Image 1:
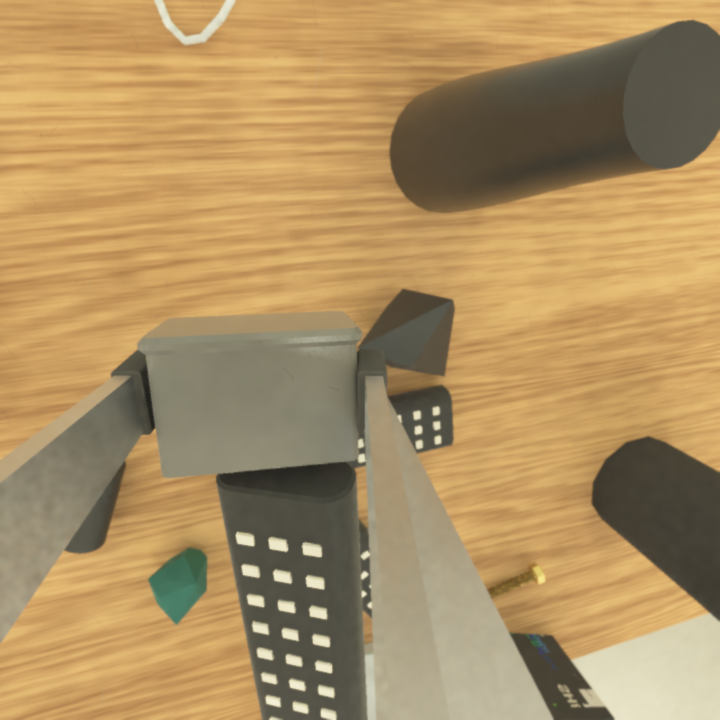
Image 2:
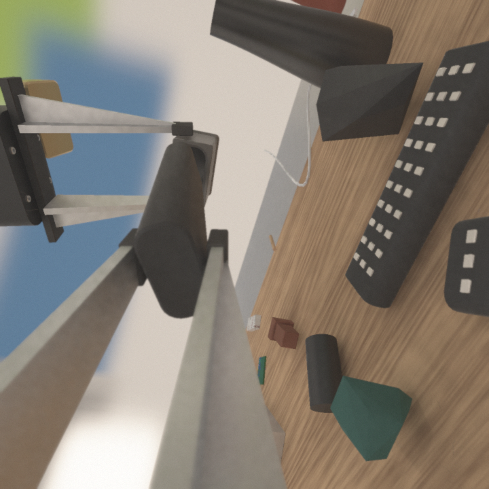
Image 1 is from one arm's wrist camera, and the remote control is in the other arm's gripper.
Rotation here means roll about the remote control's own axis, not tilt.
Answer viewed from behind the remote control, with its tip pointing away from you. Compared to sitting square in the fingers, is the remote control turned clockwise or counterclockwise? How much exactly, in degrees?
Counterclockwise, 13°
